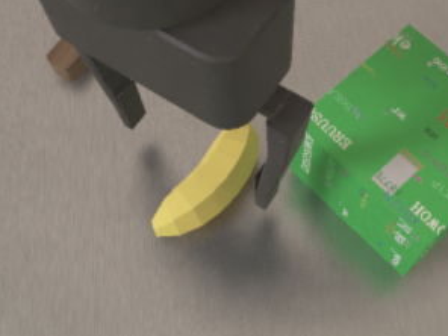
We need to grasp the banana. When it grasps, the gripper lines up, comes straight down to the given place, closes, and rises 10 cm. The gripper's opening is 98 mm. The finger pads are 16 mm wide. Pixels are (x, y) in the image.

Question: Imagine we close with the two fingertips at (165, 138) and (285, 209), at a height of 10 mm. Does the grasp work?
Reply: Yes
